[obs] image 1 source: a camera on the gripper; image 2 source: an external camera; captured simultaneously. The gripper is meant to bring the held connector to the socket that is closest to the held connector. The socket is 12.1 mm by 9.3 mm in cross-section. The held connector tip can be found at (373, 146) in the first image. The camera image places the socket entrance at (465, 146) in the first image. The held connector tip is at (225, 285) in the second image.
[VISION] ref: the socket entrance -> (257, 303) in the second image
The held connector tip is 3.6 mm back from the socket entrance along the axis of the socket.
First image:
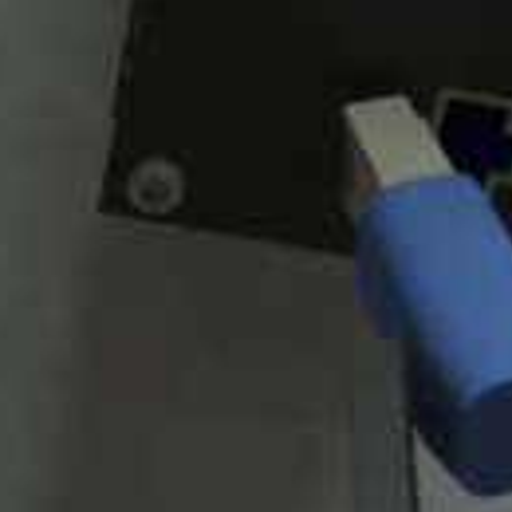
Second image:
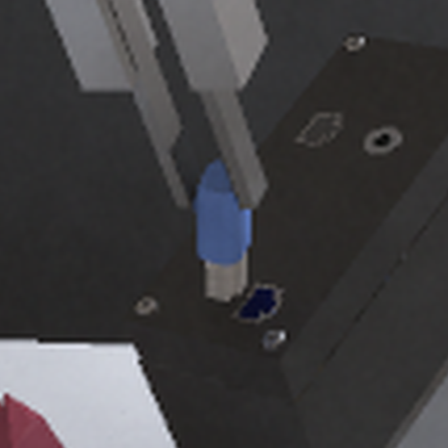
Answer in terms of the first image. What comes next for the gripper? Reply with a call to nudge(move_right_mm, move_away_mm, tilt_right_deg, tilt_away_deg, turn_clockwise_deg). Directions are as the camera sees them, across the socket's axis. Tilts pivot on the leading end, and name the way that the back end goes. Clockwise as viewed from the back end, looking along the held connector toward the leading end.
nudge(9.7, 4.0, -16, 1, 13)

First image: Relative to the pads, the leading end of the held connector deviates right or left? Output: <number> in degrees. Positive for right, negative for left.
-15.4

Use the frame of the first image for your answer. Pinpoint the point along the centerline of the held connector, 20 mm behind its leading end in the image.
(436, 274)

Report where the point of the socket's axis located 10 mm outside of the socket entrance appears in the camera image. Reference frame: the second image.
(247, 277)

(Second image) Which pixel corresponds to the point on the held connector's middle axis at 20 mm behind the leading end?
(224, 232)

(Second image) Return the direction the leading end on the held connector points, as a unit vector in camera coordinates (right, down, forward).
[0.03, 0.56, 0.83]

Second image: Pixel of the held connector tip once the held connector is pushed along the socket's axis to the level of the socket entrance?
(228, 294)

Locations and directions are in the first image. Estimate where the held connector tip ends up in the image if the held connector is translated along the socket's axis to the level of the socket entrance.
(372, 124)
